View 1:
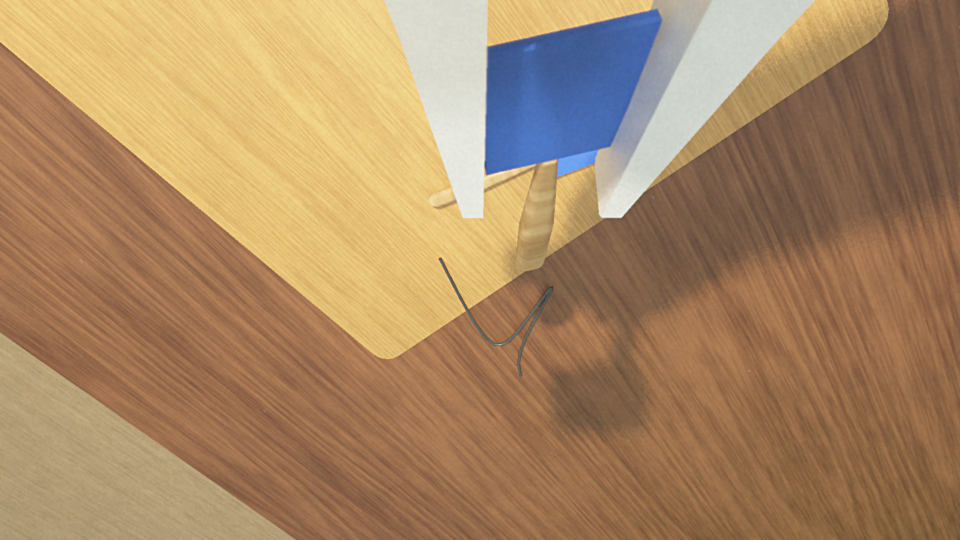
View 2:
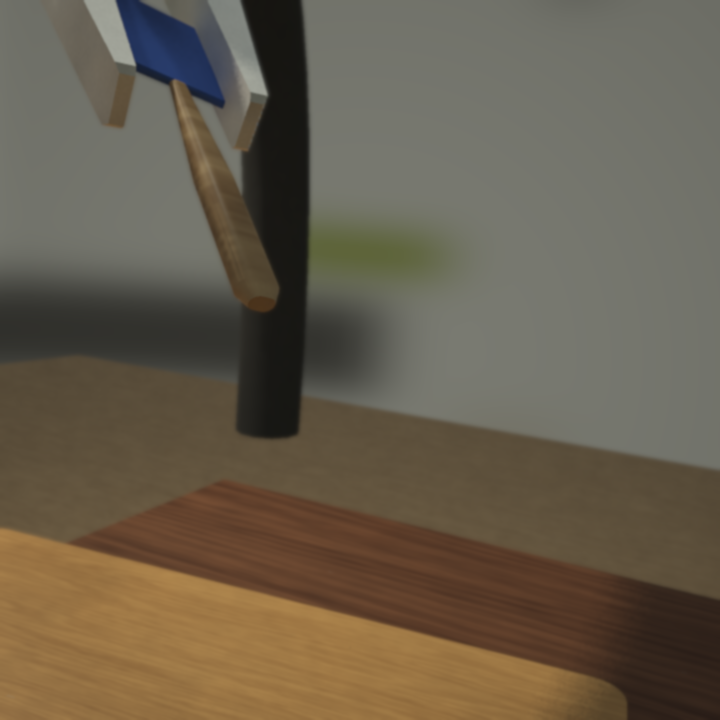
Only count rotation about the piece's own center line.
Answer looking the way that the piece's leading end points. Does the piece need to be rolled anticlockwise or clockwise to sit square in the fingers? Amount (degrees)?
13.1° clockwise
